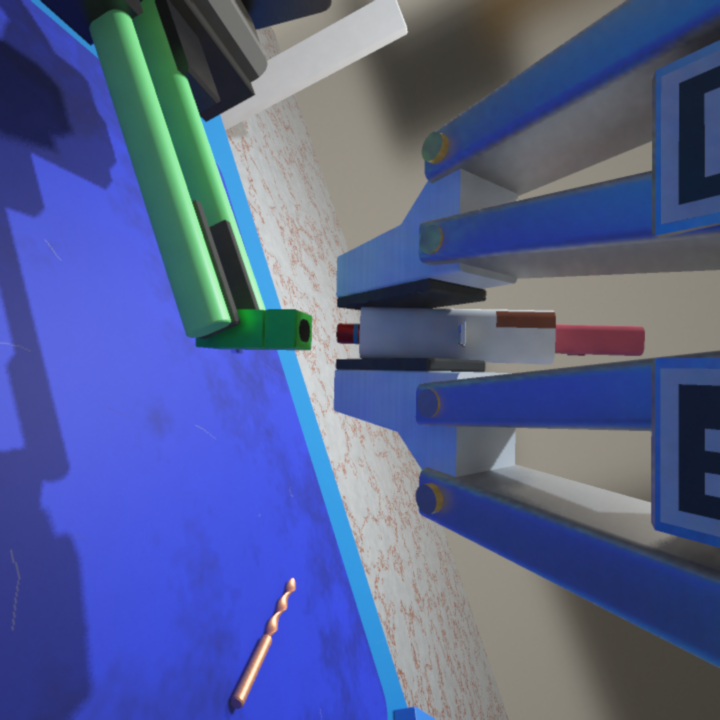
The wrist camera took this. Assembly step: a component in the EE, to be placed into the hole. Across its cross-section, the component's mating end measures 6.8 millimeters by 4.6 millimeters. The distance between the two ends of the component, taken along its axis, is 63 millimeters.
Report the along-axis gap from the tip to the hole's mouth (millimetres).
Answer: 6
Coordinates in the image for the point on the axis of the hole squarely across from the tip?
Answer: (330, 330)
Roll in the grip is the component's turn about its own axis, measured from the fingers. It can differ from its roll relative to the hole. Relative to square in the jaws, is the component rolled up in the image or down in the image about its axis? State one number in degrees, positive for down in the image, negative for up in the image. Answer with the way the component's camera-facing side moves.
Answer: 2
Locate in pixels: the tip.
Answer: (338, 333)
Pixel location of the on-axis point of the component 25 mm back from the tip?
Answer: (449, 336)
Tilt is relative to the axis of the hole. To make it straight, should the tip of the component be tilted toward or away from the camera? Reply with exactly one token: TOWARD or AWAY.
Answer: AWAY
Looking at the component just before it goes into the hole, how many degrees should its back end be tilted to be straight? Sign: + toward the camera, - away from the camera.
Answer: +6°
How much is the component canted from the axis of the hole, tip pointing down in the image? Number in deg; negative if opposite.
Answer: -1
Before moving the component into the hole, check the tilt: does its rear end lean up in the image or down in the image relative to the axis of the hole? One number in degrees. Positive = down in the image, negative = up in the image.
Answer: 1
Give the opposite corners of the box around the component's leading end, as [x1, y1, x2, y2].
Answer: [336, 323, 341, 343]
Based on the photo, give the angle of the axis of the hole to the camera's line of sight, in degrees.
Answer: 70
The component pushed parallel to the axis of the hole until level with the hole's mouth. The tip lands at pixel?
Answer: (313, 333)
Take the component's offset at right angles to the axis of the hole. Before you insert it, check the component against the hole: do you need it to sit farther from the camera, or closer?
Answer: Closer
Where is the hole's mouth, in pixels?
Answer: (304, 330)
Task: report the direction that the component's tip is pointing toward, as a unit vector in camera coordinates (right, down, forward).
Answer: [-0.99, -0.03, 0.13]
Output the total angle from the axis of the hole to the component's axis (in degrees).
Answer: 6
